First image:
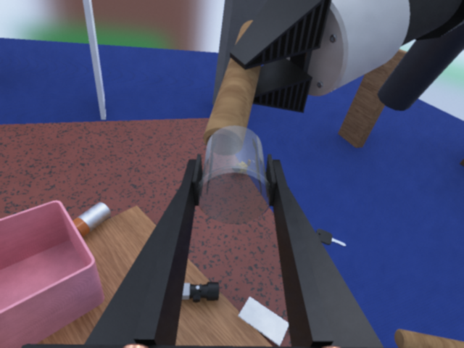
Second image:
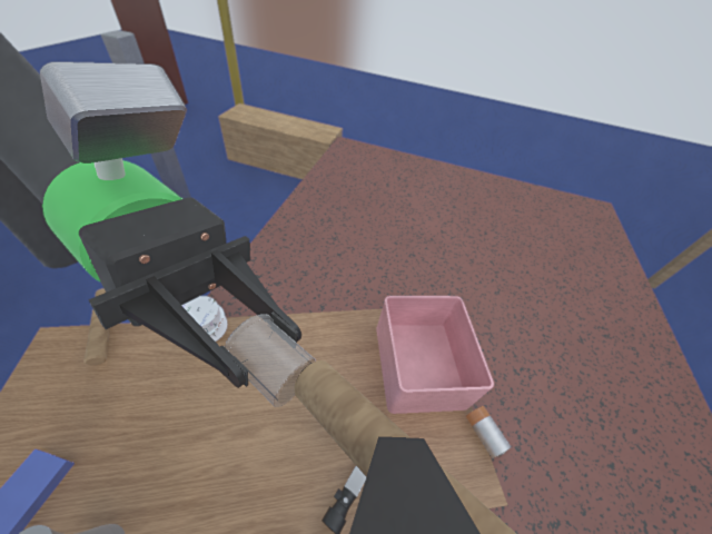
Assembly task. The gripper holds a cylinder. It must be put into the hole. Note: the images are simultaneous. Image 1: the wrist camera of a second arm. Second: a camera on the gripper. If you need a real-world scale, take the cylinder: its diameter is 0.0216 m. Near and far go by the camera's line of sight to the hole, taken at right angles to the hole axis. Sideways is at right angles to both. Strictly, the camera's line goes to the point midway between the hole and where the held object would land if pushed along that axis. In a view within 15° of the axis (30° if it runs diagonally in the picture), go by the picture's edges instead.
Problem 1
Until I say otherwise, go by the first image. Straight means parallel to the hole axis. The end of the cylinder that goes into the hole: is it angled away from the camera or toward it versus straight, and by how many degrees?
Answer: Away from the camera, 18°
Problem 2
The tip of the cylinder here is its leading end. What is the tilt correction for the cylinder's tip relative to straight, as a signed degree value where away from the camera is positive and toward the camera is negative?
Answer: -18°
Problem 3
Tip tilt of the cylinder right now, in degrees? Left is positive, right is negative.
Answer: +10°
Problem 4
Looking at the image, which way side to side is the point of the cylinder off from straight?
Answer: Left
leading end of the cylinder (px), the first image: x=221, y=145
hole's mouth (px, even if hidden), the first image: x=234, y=149
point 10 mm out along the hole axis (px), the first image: x=234, y=139
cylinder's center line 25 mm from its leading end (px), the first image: x=231, y=112
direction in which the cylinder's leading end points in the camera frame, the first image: [-0.20, 0.81, -0.55]
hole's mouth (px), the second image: x=296, y=382
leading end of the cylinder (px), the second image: x=310, y=377
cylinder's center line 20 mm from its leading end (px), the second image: x=335, y=402
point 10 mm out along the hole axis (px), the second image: x=310, y=396
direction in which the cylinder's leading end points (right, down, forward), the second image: [-0.67, -0.34, 0.67]
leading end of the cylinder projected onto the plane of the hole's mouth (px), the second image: x=306, y=373
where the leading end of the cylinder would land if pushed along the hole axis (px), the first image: x=221, y=148
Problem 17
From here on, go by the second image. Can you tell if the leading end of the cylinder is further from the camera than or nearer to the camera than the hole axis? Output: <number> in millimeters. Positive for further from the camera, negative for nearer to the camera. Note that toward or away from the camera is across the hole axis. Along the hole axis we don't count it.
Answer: 2.0
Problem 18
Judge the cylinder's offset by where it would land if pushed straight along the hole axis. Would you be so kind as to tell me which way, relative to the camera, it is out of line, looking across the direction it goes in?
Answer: Away from the camera
